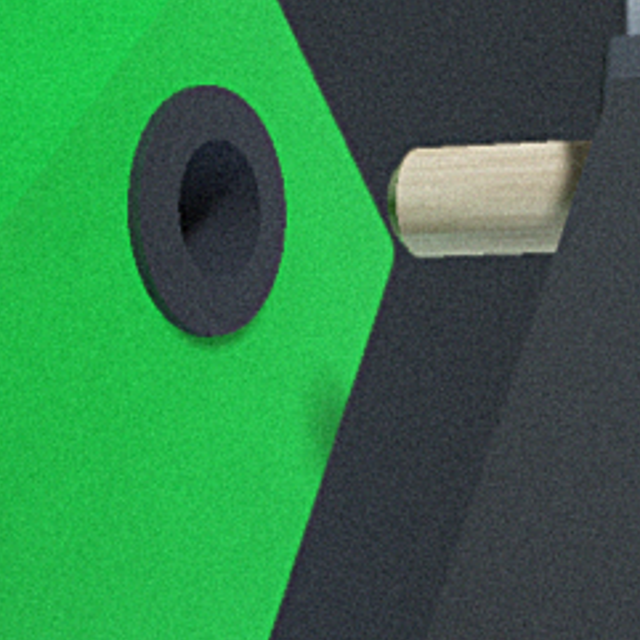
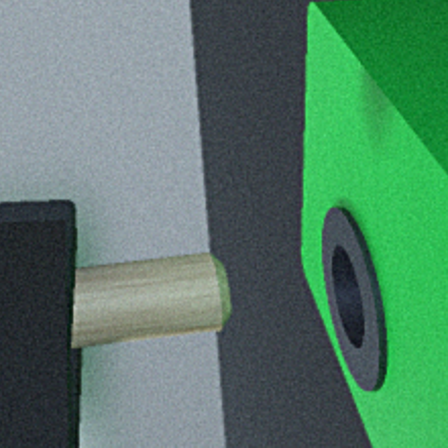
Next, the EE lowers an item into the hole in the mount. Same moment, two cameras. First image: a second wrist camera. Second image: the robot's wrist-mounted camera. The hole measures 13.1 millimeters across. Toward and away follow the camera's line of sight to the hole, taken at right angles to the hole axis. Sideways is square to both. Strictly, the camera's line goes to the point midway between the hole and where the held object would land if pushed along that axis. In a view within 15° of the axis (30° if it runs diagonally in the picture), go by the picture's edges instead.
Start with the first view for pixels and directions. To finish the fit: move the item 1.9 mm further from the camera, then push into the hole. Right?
Not yet. That move goes the wrong way. Tilt the item's rear end 2° further from the camera, pivoting on its leading end. Move the item 1.9 mm nearer to the camera. Then guide it straight in.

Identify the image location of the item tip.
(404, 203)

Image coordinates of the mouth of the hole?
(222, 209)

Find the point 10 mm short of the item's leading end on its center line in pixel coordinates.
(507, 198)

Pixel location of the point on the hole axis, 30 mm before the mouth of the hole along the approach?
(538, 189)

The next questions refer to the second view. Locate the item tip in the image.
(225, 289)

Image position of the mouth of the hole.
(347, 295)

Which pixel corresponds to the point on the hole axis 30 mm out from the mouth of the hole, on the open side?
(130, 312)

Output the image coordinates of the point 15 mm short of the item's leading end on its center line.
(117, 302)

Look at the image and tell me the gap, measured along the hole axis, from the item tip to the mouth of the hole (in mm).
16.7

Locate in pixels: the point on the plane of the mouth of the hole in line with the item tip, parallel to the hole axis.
(345, 279)

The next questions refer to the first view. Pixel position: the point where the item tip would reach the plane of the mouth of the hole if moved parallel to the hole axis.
(234, 213)
